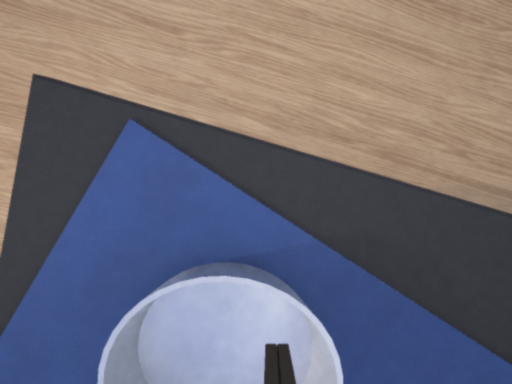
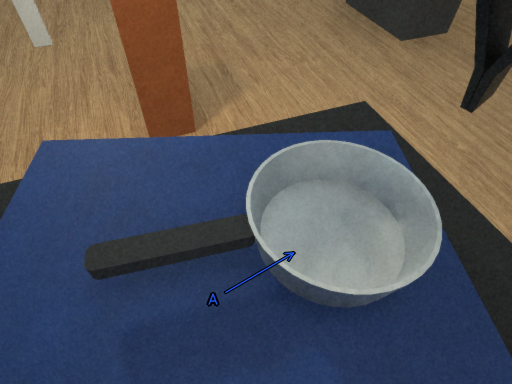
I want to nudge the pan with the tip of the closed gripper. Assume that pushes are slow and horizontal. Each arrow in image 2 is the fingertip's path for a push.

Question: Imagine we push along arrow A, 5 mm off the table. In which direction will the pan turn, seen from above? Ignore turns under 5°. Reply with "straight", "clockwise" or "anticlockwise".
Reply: straight

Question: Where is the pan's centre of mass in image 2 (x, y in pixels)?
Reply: [325, 226]
